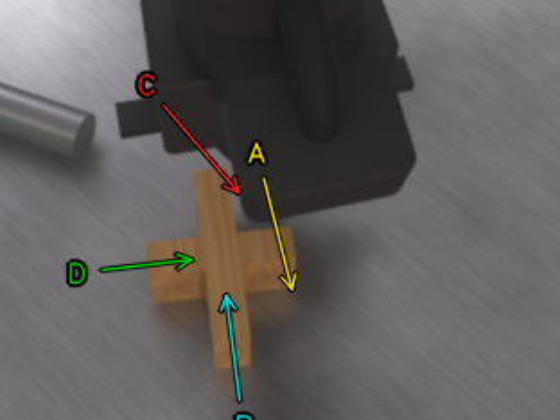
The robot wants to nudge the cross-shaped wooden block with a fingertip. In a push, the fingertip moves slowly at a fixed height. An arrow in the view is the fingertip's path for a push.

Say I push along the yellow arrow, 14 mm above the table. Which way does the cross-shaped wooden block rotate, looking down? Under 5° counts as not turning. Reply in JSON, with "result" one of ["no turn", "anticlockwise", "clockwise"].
{"result": "clockwise"}
